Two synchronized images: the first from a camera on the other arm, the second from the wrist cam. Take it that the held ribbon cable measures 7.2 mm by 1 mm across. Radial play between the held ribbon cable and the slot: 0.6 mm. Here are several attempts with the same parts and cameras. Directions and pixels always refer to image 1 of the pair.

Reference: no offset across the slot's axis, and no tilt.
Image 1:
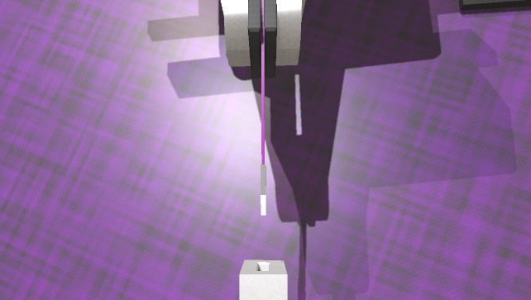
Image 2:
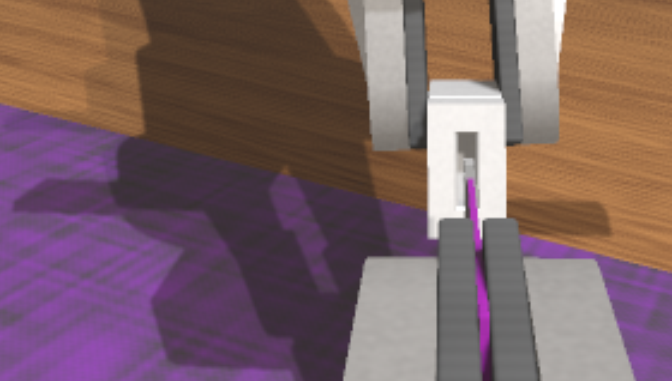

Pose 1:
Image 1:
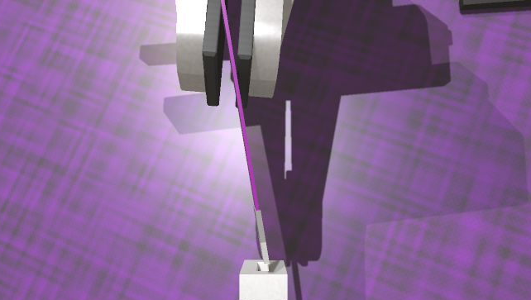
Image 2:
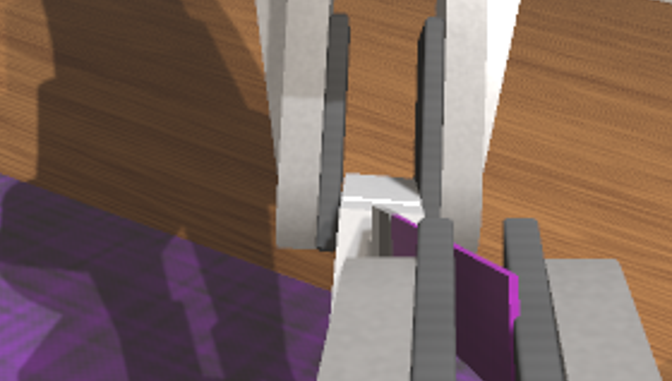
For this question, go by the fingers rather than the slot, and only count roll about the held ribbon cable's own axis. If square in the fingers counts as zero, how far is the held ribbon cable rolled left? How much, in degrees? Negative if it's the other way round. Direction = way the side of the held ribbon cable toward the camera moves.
0
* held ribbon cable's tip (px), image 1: (265, 258)
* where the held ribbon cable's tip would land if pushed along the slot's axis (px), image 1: (265, 271)

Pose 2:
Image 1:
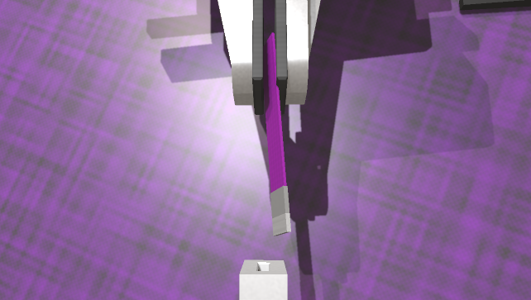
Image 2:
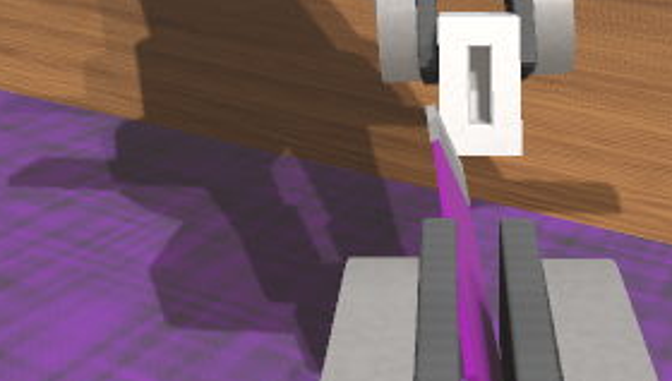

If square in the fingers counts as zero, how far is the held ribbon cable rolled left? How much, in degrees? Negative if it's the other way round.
-23
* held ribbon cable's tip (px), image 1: (281, 233)
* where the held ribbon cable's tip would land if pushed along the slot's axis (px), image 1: (281, 262)
